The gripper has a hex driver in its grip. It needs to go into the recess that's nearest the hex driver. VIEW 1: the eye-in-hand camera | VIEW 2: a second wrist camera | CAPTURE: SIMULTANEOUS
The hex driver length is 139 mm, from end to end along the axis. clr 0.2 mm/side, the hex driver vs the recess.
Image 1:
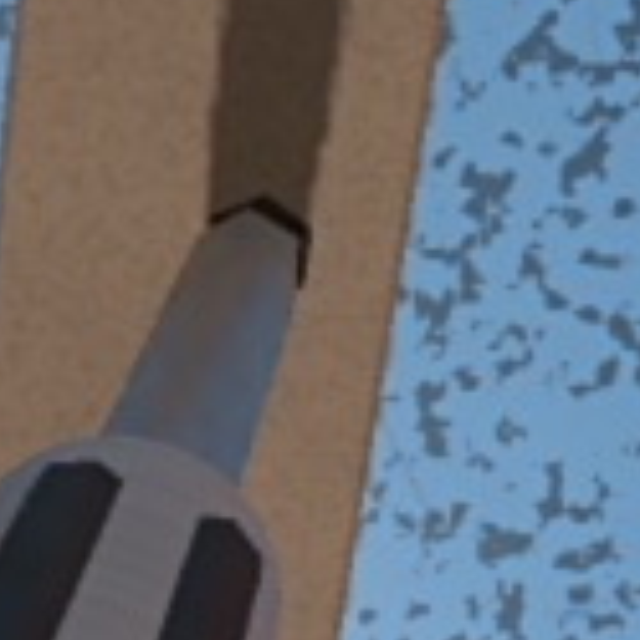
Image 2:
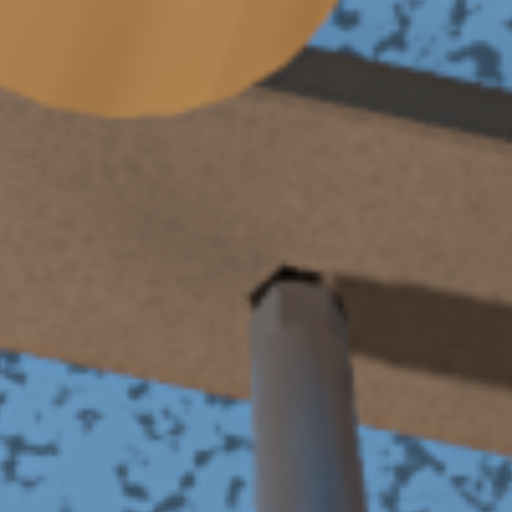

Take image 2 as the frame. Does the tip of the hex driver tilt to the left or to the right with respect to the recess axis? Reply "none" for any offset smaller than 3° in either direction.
left
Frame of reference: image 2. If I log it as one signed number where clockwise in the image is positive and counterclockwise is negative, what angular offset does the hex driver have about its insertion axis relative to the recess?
-7°
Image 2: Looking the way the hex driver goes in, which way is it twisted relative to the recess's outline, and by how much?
Counterclockwise, 7°
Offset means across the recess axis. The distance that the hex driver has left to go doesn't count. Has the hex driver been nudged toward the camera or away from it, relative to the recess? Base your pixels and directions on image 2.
Toward it
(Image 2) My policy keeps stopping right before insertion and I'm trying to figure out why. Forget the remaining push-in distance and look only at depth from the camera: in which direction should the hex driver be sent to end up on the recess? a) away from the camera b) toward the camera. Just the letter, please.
a
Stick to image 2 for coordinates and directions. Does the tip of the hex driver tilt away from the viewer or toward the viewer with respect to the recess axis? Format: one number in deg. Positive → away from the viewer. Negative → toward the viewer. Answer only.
7
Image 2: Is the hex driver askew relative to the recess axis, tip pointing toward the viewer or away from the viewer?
away
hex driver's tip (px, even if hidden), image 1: (247, 264)
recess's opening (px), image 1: (256, 251)
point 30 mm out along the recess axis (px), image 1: (277, 392)
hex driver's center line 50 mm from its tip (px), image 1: (166, 467)
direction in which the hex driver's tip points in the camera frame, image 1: [0.12, -0.34, 0.93]
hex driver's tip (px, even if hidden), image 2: (297, 319)
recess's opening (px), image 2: (297, 307)
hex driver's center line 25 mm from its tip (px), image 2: (307, 455)
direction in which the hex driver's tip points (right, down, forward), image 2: [-0.07, -0.28, 0.96]
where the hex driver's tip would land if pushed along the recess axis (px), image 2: (299, 299)
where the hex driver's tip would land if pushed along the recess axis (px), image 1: (245, 250)
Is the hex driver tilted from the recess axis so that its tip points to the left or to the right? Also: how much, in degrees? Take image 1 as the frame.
right, 7°
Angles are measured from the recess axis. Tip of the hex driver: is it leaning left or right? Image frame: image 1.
Right.
